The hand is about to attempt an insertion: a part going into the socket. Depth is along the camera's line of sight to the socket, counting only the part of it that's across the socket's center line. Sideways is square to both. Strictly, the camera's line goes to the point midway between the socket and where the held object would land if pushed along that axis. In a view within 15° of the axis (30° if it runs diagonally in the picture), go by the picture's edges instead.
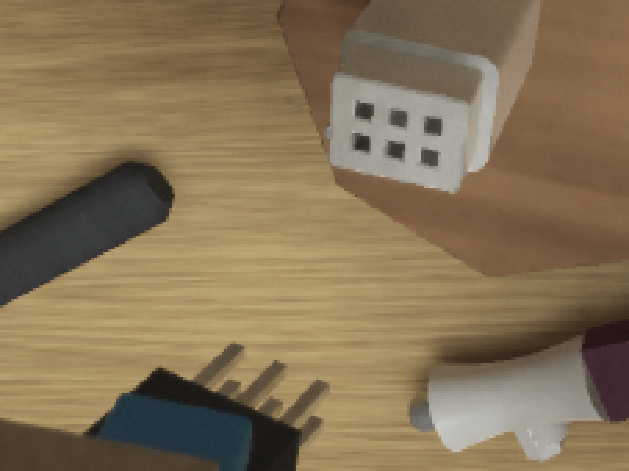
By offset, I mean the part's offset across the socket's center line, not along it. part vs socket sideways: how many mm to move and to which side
3 mm, left
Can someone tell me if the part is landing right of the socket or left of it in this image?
It's landing right of it.
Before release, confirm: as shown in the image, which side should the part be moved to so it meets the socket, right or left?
Left
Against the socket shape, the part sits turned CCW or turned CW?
CW
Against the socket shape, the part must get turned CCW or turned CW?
CCW
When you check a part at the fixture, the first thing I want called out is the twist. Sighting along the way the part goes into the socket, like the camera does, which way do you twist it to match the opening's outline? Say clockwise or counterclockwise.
counterclockwise
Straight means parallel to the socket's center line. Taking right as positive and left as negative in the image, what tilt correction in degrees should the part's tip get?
-11°
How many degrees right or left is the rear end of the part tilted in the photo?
11° left.
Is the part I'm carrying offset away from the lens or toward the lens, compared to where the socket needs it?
It's offset toward the lens.
